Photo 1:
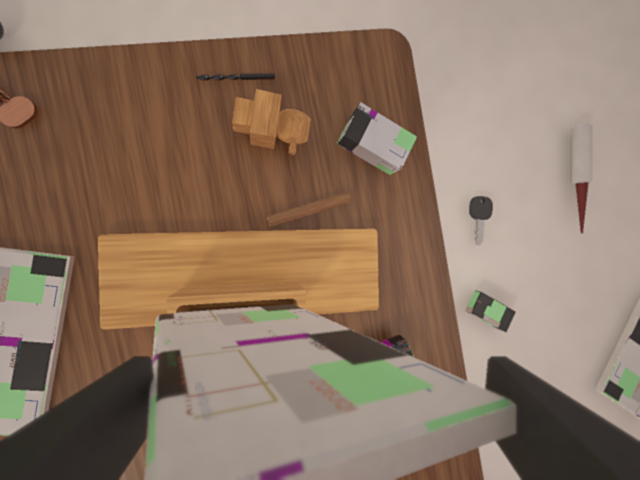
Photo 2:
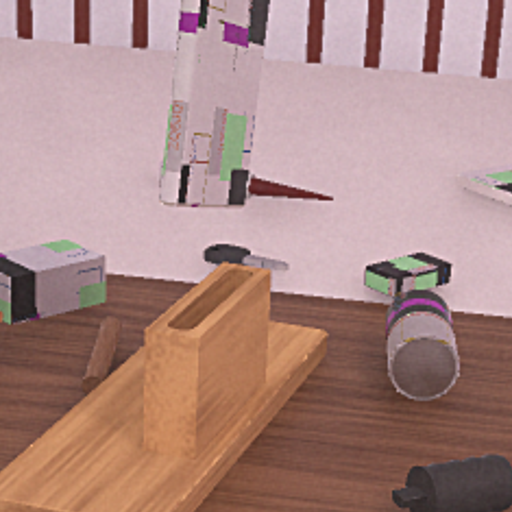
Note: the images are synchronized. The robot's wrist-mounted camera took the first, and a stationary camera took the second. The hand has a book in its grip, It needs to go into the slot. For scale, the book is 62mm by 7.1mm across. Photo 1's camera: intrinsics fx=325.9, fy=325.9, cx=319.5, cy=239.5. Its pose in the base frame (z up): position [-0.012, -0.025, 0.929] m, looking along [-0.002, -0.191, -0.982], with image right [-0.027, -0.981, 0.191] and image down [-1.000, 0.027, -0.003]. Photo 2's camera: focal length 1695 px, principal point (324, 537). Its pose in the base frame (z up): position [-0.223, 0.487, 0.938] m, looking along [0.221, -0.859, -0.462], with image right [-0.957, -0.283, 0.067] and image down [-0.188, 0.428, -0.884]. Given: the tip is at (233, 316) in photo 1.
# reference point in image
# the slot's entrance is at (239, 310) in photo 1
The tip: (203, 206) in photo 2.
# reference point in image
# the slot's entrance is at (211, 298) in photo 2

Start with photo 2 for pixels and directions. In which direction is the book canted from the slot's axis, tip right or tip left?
left
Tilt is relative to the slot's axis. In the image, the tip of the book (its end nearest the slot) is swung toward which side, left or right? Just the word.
left
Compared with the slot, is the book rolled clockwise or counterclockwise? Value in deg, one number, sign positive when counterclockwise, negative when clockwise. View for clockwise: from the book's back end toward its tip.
-2
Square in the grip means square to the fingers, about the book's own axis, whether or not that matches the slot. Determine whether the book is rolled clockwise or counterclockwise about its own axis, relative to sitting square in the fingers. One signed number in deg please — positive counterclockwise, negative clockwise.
-1
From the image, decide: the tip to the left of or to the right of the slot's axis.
left
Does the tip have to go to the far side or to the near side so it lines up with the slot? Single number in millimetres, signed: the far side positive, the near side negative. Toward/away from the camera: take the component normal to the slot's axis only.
-0.3
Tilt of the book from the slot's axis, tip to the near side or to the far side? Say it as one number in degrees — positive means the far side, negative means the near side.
-14
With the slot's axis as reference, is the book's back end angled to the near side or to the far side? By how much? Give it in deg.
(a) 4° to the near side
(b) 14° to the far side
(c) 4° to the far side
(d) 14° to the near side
b
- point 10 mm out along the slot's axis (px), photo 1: (238, 314)
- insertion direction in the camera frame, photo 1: [-0.19, 0.00, 0.98]
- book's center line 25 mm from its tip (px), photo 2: (212, 127)
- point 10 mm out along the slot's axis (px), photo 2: (213, 268)
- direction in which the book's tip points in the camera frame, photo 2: [-0.13, 0.97, 0.22]
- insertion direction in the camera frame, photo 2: [-0.07, 0.88, 0.46]
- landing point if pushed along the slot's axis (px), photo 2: (200, 297)
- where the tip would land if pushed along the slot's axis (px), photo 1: (237, 303)
